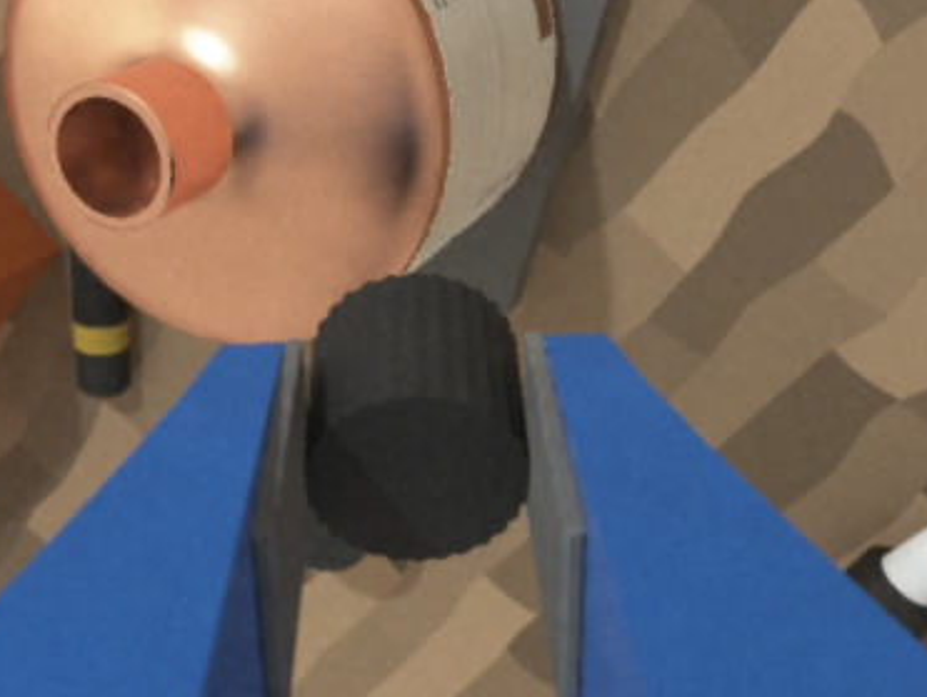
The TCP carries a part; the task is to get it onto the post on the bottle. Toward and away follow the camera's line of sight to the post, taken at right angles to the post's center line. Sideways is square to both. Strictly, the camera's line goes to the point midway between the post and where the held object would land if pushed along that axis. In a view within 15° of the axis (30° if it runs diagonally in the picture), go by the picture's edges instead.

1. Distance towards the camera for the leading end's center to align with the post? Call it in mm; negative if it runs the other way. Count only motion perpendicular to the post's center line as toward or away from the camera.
-23.6
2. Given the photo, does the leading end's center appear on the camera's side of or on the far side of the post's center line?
Camera's side
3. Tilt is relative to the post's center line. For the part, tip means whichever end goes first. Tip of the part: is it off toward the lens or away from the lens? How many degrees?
Away from the lens, 10.8°
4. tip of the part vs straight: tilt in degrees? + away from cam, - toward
+10.8°
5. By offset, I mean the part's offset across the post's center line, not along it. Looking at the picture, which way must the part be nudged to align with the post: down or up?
Up
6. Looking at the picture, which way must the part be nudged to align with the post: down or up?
Up
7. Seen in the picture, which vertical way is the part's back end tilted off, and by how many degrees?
Down, 25.6°
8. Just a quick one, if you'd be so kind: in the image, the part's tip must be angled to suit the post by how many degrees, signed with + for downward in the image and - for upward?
+25.6°
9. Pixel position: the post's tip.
(108, 158)
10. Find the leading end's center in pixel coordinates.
(414, 357)
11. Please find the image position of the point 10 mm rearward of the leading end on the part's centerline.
(415, 418)
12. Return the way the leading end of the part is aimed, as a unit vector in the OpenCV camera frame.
[-0.01, -0.65, 0.76]
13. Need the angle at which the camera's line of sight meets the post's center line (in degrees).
38.2
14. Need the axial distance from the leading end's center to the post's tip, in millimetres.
5.2
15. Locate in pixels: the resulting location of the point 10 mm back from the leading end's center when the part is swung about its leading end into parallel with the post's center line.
(376, 394)
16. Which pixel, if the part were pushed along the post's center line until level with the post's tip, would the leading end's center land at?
(432, 339)
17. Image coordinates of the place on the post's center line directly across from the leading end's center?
(81, 170)
